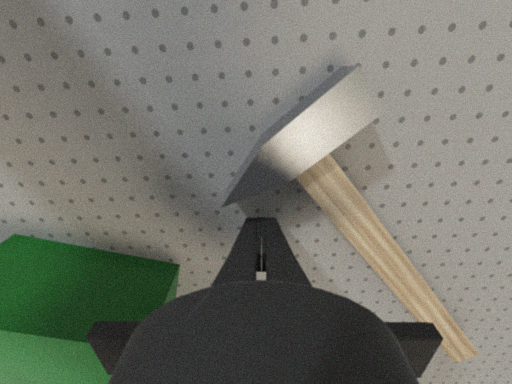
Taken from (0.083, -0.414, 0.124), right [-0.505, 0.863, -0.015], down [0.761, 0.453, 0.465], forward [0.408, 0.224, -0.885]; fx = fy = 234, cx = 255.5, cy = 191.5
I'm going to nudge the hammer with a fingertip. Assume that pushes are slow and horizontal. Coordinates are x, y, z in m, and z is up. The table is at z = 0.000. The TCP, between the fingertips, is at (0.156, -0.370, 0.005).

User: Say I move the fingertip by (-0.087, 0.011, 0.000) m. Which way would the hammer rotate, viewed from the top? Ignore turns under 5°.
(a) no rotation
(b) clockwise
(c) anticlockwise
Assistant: c

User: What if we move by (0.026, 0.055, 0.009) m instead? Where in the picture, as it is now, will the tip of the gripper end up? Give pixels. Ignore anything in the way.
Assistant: (310, 293)

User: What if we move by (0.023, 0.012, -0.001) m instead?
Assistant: (259, 256)

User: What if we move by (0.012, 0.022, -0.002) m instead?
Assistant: (280, 249)

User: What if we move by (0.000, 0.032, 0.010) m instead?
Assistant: (306, 257)

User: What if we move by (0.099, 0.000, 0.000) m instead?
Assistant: (196, 313)

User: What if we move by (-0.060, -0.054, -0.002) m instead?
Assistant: (226, 85)
